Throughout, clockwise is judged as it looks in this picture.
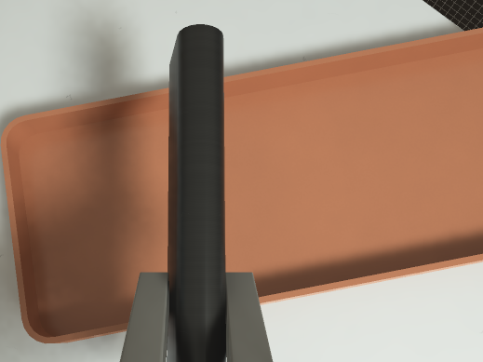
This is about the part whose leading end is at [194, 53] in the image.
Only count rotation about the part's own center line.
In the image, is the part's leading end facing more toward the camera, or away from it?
away
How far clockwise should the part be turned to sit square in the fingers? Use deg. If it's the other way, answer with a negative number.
-10
